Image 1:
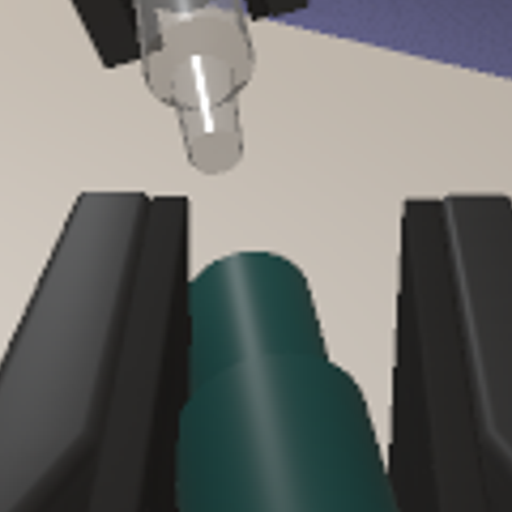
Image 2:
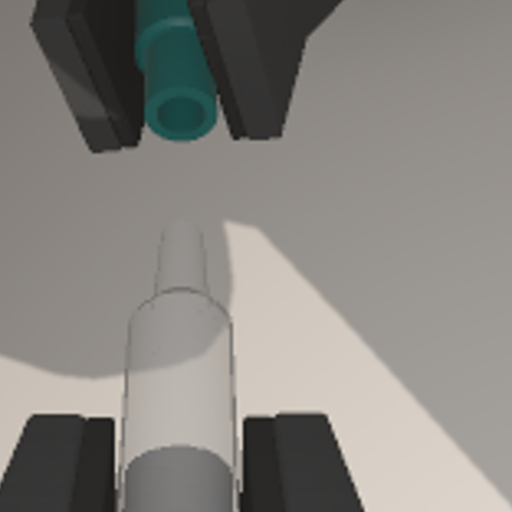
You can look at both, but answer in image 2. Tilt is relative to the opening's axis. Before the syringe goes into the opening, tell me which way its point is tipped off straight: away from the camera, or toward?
Away
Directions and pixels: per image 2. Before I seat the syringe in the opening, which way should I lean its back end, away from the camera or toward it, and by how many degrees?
Away from the camera, by 5 degrees.
